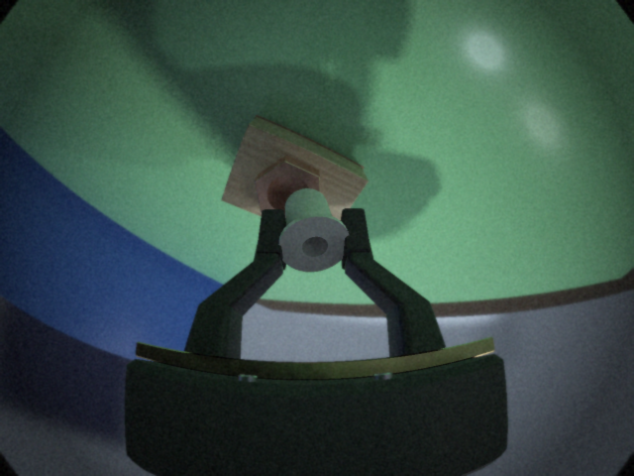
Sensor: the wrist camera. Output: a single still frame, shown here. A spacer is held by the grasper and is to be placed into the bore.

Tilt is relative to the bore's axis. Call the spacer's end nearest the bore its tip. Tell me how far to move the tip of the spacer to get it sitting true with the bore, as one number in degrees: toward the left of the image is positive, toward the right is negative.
-7°

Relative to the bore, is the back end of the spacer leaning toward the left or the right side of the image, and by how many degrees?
Toward the right side, 7 degrees

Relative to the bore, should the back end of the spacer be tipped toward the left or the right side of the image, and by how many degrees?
Toward the left side, 7 degrees

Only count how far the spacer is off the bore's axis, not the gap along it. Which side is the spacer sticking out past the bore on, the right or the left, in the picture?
right

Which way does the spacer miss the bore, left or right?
right

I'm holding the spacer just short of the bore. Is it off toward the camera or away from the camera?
It's off toward the camera.
